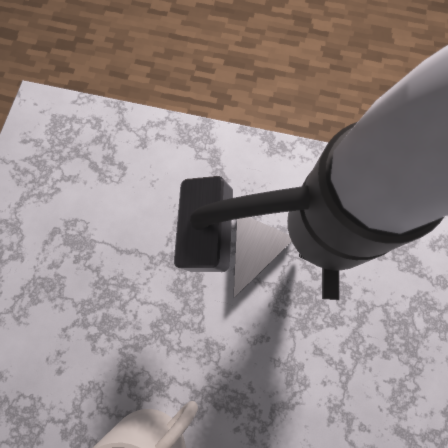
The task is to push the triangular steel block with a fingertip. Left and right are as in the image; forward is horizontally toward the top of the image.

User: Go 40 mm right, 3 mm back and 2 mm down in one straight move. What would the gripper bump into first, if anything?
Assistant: Nothing
